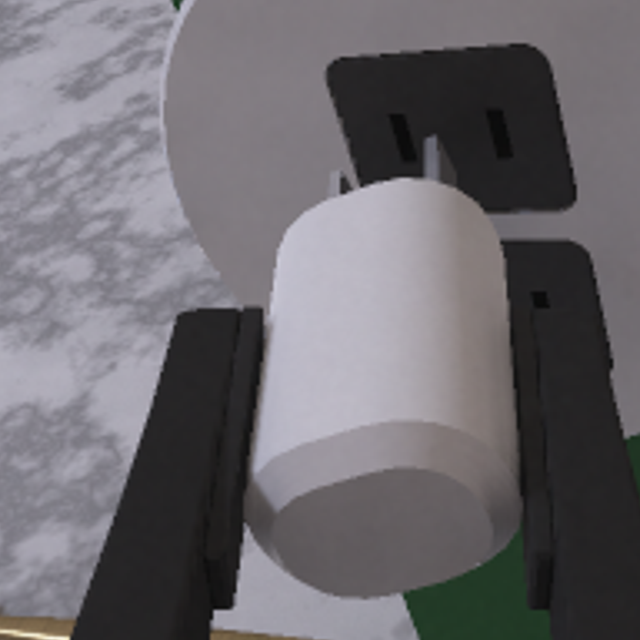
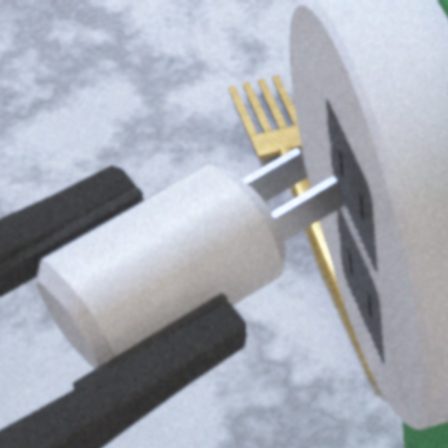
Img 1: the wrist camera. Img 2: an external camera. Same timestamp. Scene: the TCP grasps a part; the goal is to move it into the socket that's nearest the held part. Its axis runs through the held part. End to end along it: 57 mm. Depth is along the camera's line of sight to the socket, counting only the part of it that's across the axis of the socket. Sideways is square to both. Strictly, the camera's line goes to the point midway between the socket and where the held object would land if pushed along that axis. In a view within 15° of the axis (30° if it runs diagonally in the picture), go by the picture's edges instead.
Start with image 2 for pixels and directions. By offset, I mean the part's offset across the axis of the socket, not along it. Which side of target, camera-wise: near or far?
Far.
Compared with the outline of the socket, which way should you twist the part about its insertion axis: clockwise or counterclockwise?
Twist it clockwise.
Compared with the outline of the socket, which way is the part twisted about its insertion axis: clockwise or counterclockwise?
It's twisted counterclockwise.
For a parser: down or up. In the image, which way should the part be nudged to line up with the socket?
down
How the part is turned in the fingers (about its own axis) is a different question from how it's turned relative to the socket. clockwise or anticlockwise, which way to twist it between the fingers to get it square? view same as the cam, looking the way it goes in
clockwise
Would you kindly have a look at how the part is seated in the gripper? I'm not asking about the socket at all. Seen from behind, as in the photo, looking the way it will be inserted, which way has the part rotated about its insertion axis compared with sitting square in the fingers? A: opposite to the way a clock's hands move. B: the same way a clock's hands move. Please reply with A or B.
A
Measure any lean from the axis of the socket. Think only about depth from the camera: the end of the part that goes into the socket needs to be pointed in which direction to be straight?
Toward the camera
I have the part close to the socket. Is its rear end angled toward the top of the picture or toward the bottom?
Bottom
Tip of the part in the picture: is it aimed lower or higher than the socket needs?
higher
